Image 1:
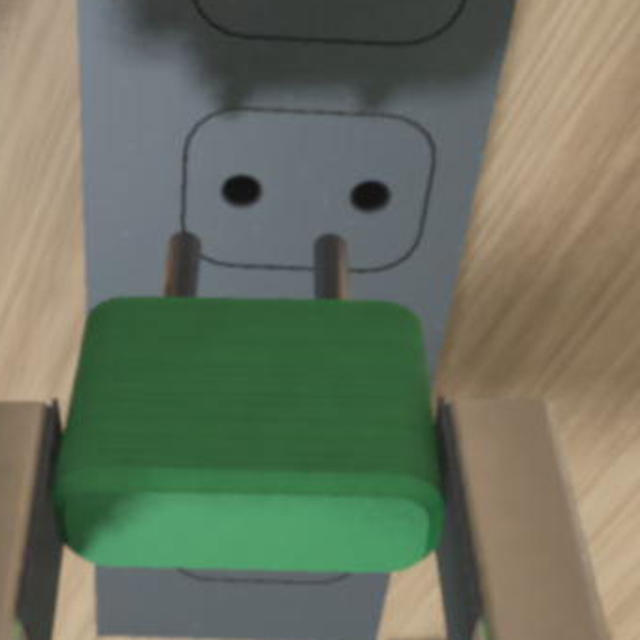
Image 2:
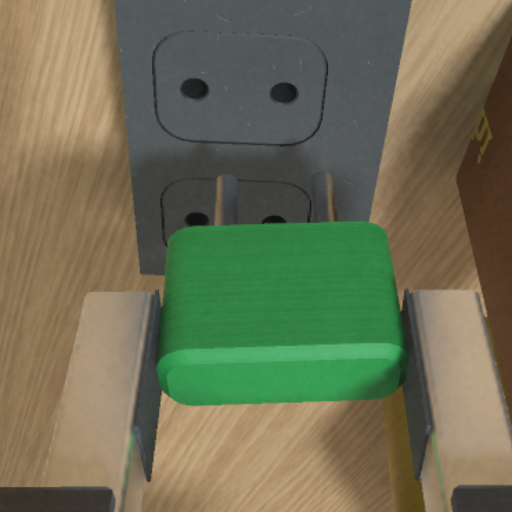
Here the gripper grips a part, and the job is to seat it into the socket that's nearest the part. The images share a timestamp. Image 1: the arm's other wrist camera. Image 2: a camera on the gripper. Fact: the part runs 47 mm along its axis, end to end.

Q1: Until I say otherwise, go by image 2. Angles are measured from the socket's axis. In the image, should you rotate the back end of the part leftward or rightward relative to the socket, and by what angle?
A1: Leftward, 2°
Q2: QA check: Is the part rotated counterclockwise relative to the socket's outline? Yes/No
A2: Yes
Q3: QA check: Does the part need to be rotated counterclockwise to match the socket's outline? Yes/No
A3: No
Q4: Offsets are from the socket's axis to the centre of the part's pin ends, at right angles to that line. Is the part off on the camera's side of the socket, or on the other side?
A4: the other side
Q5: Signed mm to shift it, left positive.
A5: 7.7 mm
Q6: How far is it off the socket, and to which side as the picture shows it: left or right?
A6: 7.7 mm to the right
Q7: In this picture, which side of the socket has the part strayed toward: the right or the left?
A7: It has strayed toward the right.
